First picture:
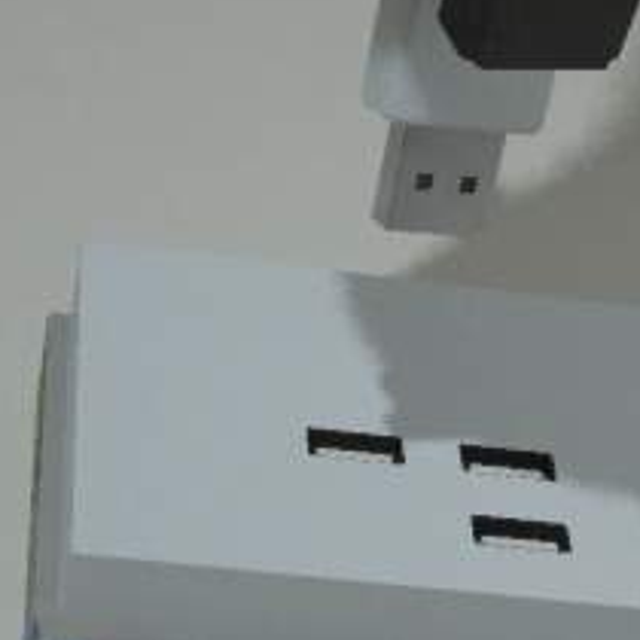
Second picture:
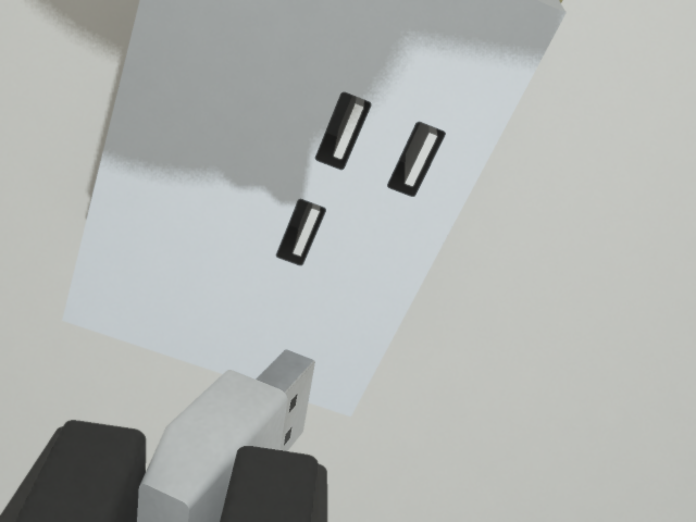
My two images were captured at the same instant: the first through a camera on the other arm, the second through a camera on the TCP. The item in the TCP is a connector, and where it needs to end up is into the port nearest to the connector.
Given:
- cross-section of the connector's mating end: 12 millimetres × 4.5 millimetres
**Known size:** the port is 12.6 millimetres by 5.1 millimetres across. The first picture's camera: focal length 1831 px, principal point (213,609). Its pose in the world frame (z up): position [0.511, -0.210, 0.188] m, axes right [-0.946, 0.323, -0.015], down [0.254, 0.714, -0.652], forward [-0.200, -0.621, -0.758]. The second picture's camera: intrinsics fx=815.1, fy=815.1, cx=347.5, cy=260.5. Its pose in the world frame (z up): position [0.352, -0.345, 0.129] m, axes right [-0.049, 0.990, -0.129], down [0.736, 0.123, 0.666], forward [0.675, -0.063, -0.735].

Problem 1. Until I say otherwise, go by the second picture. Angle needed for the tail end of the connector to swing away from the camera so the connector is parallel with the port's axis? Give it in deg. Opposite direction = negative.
4.4

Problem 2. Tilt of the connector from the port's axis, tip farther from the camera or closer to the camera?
farther

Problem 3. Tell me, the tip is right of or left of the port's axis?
right

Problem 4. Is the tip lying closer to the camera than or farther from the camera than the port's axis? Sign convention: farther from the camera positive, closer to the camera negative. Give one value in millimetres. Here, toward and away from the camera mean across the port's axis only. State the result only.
1.7

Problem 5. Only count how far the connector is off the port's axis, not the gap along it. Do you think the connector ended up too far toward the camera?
No

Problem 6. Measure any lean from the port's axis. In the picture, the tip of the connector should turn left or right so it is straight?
left

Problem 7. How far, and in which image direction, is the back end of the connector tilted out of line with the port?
20.7° to the left

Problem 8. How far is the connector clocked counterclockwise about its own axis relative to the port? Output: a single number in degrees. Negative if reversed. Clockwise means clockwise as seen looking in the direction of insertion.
13.2

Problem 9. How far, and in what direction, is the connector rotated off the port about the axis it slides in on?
13.2 degrees counterclockwise

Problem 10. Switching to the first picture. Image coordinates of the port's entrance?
(355,446)

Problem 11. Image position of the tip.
(426,228)

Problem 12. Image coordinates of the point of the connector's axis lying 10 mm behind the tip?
(446,138)

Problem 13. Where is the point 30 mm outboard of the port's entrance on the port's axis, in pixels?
(415,258)

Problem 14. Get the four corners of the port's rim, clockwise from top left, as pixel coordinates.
(305,426), (402,437), (405,465), (307,455)

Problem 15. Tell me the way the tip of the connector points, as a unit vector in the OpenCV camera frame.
[-0.16, 0.87, 0.46]

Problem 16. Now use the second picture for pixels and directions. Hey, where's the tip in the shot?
(294,390)

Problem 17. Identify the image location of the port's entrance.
(300,233)

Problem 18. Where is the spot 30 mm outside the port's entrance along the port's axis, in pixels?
(276,341)

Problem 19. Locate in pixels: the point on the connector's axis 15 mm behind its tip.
(237,455)

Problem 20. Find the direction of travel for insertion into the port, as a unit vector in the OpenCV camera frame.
[0.06, -0.53, 0.85]

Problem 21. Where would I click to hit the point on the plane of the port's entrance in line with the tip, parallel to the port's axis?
(320,245)

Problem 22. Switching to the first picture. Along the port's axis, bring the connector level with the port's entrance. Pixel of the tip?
(350,467)
